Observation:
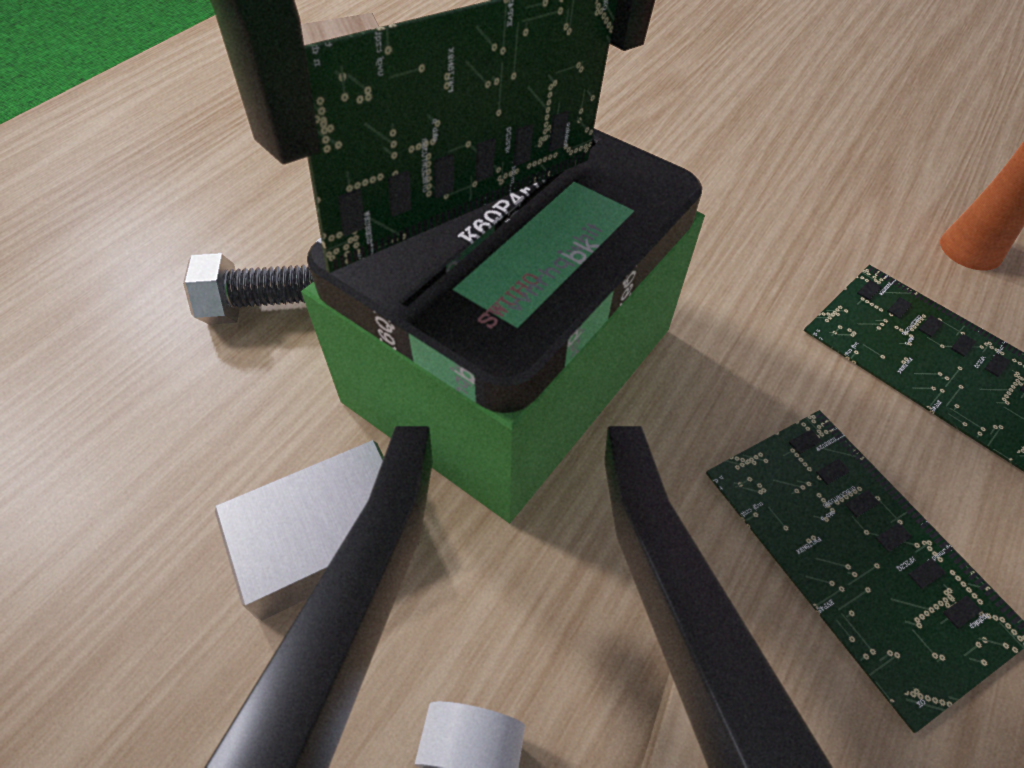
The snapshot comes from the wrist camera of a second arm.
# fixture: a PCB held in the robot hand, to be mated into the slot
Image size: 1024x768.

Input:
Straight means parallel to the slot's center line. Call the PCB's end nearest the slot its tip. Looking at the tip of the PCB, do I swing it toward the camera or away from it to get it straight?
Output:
Away
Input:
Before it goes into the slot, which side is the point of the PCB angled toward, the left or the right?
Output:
It's angled toward the left.
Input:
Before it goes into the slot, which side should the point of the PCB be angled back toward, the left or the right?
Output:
It should be angled back toward the right.
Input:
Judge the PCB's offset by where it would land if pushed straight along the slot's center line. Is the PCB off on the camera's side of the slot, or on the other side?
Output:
the camera's side
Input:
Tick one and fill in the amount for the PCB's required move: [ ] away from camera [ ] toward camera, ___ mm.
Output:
Away from camera, 7.5 mm
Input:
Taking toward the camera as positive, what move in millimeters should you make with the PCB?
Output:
-7.5 mm
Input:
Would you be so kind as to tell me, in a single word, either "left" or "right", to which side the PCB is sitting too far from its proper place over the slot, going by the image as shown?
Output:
left
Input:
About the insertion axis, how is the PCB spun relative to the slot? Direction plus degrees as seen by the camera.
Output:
CW 11.2°
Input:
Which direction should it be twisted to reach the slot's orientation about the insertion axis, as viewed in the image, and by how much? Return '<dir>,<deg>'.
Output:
counterclockwise,11.2
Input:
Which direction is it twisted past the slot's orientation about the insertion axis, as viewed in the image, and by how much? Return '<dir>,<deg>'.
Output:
clockwise,11.2
